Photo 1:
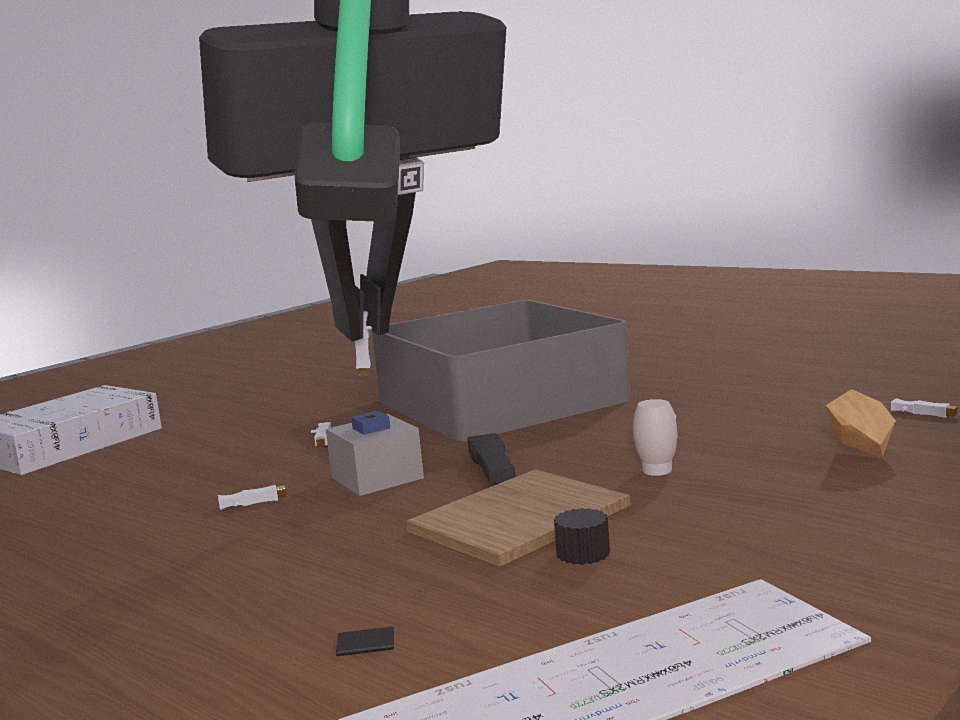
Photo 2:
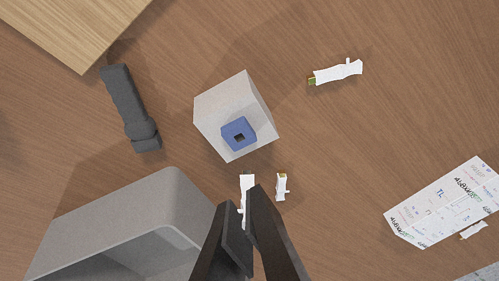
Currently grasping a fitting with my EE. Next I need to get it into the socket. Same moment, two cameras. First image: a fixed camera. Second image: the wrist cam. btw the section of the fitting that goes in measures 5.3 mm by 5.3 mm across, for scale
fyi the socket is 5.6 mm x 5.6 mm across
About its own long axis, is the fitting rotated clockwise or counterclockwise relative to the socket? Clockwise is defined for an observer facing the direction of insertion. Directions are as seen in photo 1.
Clockwise

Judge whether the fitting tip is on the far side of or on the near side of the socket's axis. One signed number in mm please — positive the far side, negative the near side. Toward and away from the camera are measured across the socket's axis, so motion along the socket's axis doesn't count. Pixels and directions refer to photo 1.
7.3

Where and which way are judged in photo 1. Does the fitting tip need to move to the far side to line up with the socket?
No

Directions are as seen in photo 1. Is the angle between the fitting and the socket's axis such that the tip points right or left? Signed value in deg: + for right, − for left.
-3

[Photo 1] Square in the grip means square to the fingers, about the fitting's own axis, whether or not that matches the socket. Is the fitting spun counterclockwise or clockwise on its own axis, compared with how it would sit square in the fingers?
Clockwise
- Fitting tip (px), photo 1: (363, 374)
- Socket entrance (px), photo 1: (370, 416)
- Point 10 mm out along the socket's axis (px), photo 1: (368, 400)
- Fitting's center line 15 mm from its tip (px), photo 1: (362, 350)
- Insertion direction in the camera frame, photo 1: [0.09, 0.97, 0.23]
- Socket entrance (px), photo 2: (239, 137)
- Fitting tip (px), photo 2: (246, 173)
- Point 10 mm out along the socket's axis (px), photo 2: (241, 148)
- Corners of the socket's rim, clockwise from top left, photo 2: (233, 136), (241, 132), (245, 138), (237, 142)
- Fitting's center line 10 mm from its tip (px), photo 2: (247, 185)
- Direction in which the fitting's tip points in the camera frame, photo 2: [-0.07, -0.54, 0.84]
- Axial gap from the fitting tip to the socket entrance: 24.1 mm
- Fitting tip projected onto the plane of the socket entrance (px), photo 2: (241, 146)
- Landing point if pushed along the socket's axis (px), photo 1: (368, 413)

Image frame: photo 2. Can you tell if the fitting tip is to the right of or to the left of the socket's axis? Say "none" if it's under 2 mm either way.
none
